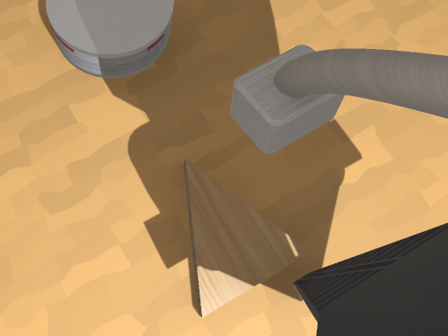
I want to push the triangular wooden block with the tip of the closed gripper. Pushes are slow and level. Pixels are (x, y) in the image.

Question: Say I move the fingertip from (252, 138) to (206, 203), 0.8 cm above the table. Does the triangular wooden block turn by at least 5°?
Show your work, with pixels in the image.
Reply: In the image, it goes mostly down.
The center of mass is at (229, 239).
The push's line passes left of the center of mass.
Pushing down, left of the center of mass, turns it counterclockwise.
Answer: Yes.
